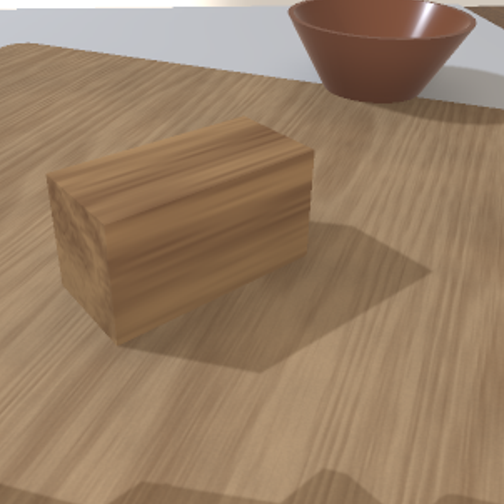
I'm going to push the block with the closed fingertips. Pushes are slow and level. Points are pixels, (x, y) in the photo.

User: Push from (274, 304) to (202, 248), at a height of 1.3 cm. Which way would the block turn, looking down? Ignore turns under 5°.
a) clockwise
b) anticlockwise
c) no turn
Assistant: c
